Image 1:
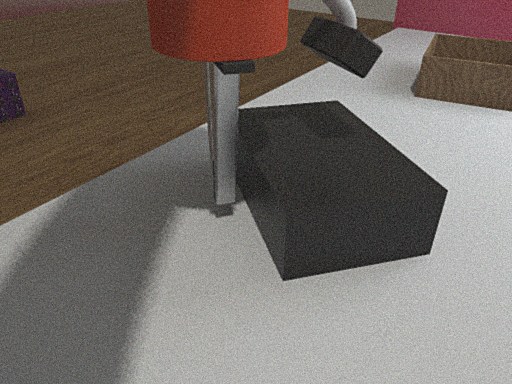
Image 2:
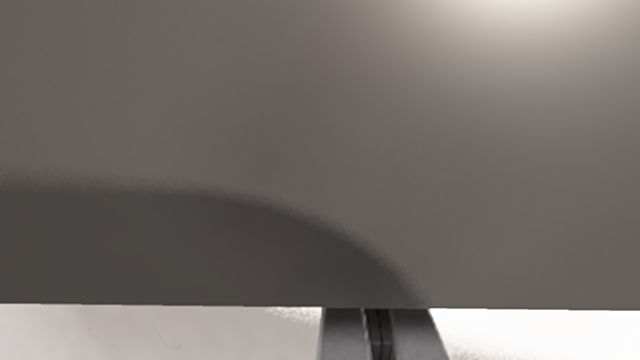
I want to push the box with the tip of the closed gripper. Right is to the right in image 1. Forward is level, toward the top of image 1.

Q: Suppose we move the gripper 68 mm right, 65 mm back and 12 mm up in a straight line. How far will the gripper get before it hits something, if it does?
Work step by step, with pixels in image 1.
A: Path of the gripper's tip: (224, 199) to (324, 239)
Height above the table: 15 mm to 27 mm
After 25 mm, a finger hits the box at (262, 172).
Answer: About 25 mm
